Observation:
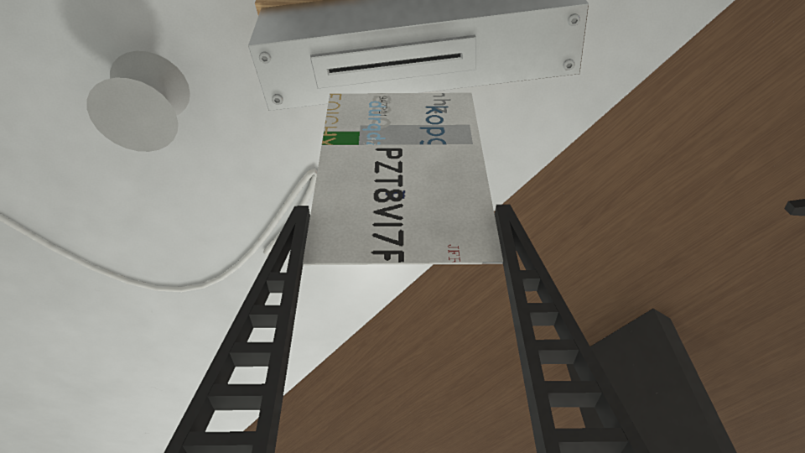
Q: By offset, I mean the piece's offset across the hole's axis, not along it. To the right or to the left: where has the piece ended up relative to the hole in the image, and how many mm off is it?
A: To the right, 1.5 mm
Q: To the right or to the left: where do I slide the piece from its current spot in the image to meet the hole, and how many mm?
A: To the left, 1.5 mm
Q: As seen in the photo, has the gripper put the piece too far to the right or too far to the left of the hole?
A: It has put it too far to the right.
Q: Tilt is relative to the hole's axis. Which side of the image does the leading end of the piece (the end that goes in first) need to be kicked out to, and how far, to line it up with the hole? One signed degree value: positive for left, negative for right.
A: 2°
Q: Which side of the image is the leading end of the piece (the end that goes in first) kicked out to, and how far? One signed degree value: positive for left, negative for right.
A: -2°
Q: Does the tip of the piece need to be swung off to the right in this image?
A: No.
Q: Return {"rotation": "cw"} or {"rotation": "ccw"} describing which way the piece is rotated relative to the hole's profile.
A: {"rotation": "cw"}
